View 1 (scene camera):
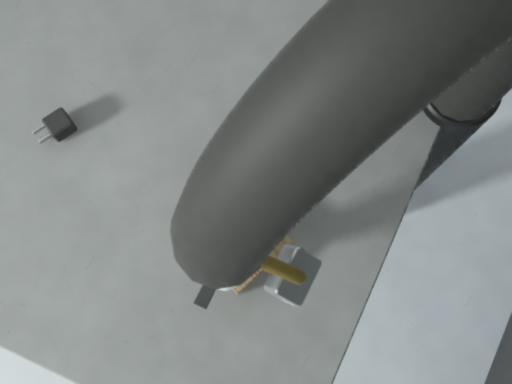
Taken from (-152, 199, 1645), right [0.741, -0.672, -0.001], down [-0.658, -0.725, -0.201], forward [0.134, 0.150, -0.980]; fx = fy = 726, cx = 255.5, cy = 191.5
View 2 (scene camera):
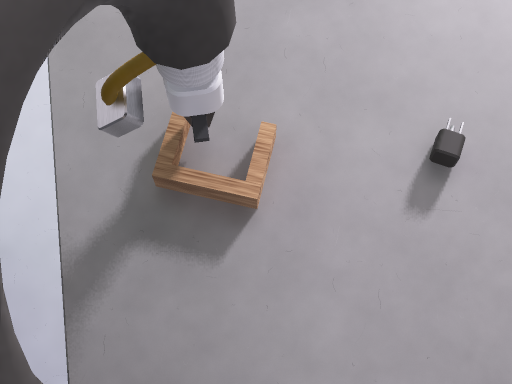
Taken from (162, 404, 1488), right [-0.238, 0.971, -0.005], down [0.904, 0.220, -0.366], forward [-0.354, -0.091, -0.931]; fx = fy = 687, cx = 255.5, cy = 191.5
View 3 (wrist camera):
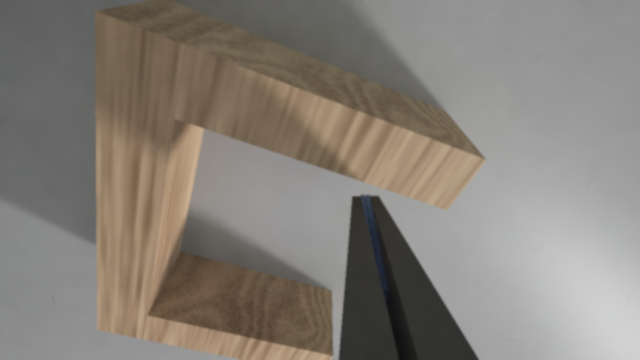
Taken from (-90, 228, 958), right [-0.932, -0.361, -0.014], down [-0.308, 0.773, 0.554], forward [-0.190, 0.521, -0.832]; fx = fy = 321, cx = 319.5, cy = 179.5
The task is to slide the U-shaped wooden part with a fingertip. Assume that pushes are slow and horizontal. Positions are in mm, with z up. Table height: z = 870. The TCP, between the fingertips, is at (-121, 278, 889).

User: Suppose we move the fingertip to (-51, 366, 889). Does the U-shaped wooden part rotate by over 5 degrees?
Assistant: Yes

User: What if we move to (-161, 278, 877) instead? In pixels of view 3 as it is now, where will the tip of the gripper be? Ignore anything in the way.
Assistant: (468, 226)

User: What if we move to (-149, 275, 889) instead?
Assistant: (456, 236)
